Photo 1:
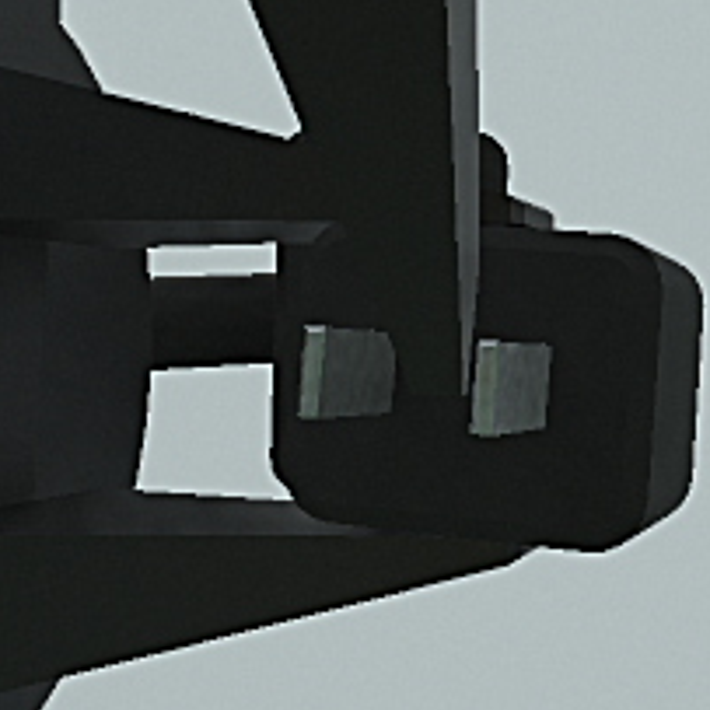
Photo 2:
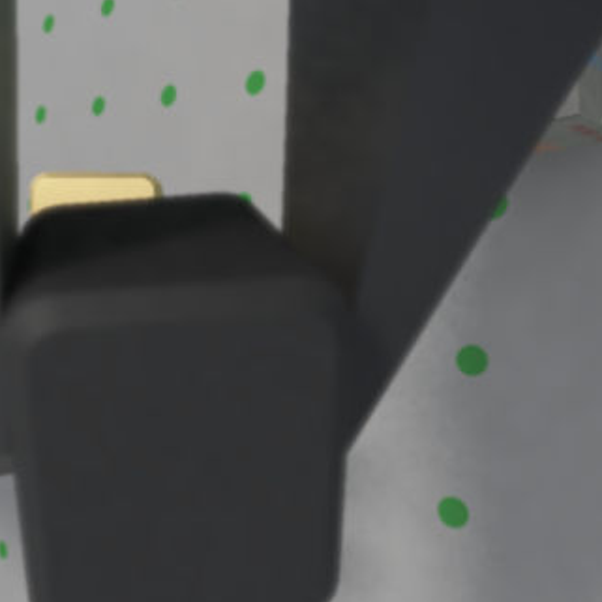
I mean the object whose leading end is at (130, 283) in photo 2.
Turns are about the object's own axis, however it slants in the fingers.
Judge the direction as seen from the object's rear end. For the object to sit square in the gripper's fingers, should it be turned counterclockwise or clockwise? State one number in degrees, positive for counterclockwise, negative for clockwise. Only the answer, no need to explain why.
-4
